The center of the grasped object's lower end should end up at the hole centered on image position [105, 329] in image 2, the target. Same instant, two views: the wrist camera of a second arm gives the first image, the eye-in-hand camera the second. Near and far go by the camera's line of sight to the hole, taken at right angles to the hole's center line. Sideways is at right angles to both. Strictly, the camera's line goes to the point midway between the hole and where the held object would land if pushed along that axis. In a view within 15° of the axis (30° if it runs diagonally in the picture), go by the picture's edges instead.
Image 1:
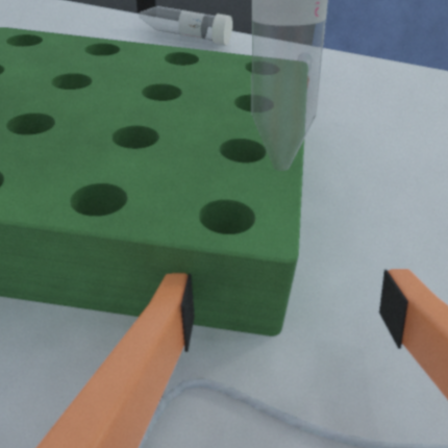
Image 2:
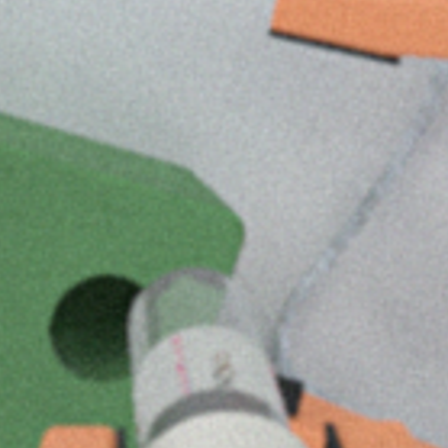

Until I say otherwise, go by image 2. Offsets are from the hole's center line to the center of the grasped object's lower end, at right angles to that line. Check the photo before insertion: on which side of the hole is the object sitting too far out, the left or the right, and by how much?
The right, 14 mm

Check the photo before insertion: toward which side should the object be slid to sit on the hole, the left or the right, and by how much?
The left, 14 mm

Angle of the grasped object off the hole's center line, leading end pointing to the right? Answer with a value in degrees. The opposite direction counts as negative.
8

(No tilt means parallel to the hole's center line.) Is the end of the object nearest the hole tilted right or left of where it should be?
right

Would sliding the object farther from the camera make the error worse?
No

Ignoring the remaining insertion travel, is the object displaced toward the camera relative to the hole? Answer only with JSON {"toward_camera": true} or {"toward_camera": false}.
{"toward_camera": true}
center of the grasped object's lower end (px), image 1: (281, 167)
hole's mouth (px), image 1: (227, 216)
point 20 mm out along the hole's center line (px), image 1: (230, 164)
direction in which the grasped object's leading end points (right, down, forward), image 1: [0.02, 0.78, 0.63]
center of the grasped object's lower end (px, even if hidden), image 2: (184, 289)
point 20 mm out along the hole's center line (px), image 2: (123, 367)
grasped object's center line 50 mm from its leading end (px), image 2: (211, 430)
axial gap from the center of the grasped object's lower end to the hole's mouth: 24 mm
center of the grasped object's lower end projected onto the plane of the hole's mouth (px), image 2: (157, 250)
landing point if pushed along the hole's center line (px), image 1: (271, 230)
